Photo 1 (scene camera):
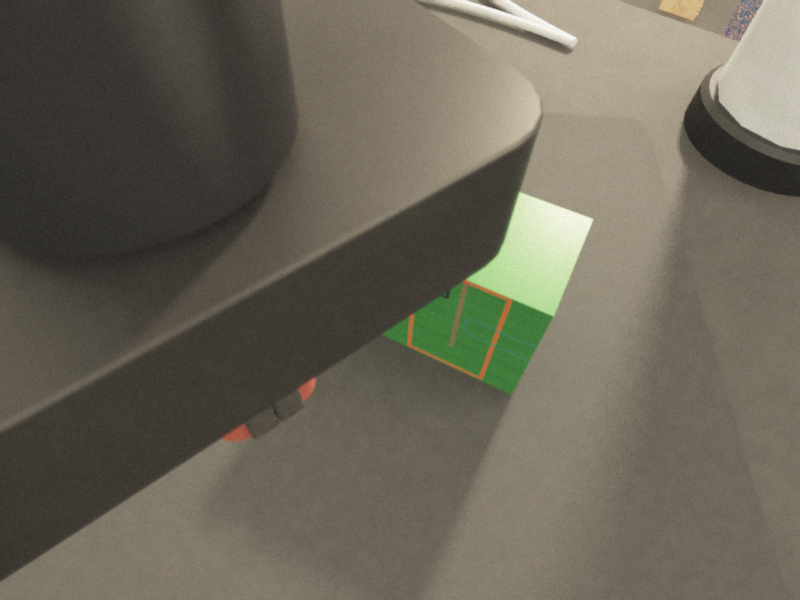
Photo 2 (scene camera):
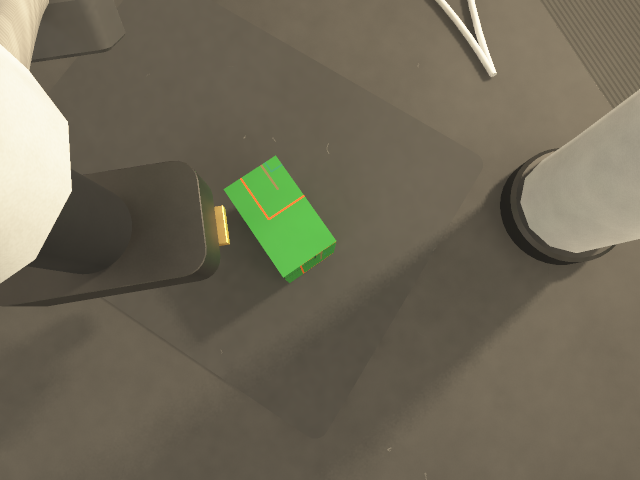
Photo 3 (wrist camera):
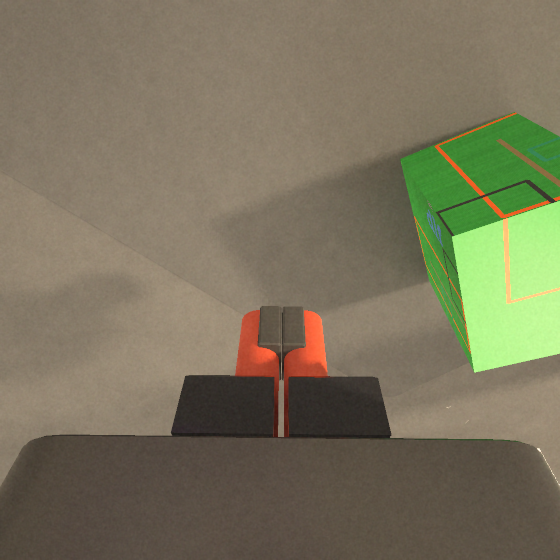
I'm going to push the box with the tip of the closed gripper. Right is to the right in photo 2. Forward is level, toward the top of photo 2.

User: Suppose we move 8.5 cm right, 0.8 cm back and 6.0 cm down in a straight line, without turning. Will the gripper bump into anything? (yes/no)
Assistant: yes
